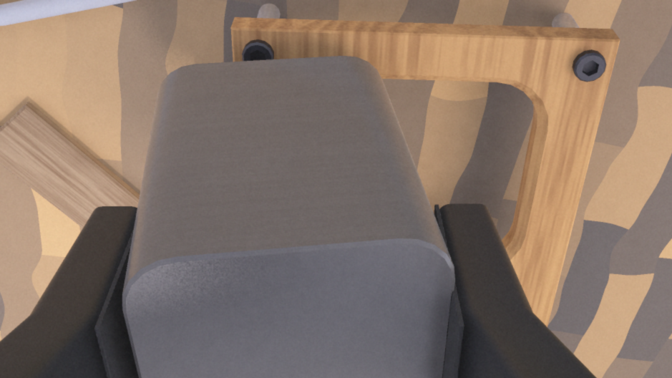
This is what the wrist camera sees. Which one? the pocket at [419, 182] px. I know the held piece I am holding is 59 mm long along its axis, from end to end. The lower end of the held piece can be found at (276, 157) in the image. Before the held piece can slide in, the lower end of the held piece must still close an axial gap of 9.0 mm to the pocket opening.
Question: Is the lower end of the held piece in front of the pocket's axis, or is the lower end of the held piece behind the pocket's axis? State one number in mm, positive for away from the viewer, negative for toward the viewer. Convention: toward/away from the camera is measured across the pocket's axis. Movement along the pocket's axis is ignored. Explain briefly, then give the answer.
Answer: Leading end at (276, 157), pocket at (419, 182)
Gap along the axis ≈ 9.0 mm
Pushed straight in, it lands at (279, 136)
Its miss has a component of 44.7 px toward the viewer
Scale that way ≈ 3.73 px/mm
Offset = 44.7 / 3.73 = 12.0 mm
Answer: -12.0
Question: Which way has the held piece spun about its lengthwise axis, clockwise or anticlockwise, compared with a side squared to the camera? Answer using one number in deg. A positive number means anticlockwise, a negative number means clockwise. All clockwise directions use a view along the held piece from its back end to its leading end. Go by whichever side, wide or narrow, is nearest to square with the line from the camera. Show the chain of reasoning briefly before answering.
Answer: Across its leading end, its midline runs from (170, 164) to (379, 150)
Square to the camera, that would run from (170, 167) to (379, 147)
So it's rolled about 2° clockwise
Answer: -2
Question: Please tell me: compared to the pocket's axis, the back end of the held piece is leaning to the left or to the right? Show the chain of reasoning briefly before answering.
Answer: Leading end at (276, 157)
50 mm back along its center line: (292, 324)
If it were straight, that would be at (247, 324)
The difference has a component of 44.8 px to the right
At about 6.33 px/mm, that's 44.8 / 6.33 = 7.1 mm
Its back end leans asin(7.1 / 50) = 8° that way, so its leading end points to the left
Answer: right
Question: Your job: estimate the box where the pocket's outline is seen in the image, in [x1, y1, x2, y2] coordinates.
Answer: [310, 80, 547, 269]
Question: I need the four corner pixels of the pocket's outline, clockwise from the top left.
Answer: (310, 80), (547, 87), (510, 269), (310, 263)
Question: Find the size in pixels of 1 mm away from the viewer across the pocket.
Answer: 3.6
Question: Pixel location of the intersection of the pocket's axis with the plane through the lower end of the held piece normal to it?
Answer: (421, 205)
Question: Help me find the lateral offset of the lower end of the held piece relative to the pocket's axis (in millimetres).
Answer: 34.0 mm
